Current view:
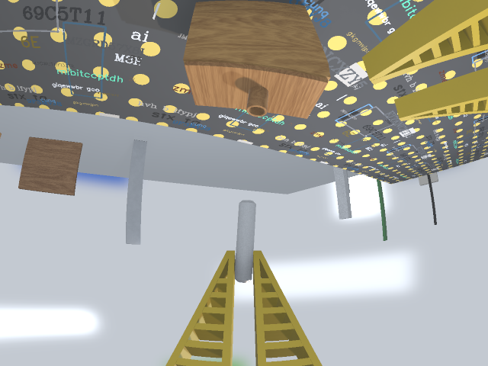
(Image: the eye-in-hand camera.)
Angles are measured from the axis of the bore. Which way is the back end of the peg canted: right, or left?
It's canted right.
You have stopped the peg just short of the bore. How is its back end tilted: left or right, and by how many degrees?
Right, 3°
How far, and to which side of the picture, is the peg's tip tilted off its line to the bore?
3° to the left
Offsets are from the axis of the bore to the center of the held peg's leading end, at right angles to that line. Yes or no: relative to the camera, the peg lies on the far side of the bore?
No
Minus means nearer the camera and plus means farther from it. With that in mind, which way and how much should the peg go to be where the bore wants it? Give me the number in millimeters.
+5.1 mm
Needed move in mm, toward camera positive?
-5.1 mm
